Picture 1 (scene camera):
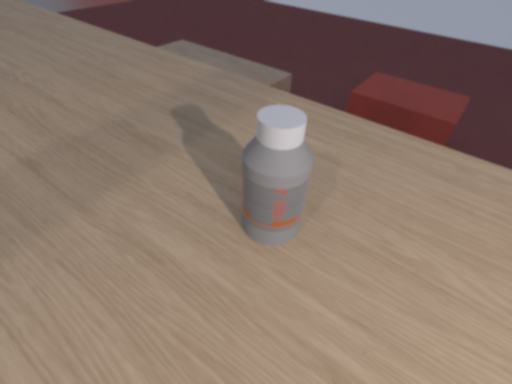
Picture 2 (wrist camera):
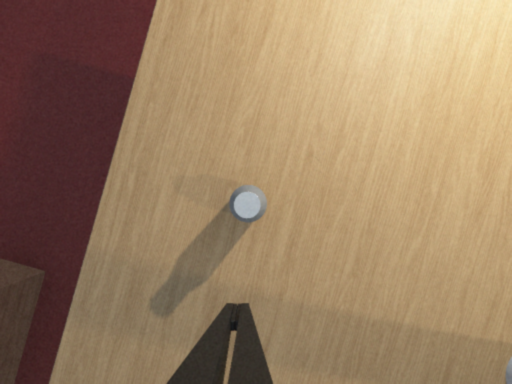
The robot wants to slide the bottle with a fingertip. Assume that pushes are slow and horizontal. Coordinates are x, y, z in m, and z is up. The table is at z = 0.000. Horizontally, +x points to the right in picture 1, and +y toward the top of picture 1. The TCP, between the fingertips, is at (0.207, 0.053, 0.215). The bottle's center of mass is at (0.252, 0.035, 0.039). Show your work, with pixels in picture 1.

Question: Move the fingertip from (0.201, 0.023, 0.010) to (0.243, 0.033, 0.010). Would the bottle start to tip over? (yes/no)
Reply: Center of mass: (274, 183)
Path: (199, 223) to (259, 214)
The push is 0.010 m up, and the edge of the base is 0.022 m past the center of mass.
Tipping takes table friction over about 2.2, and most tables have less.
Answer: no
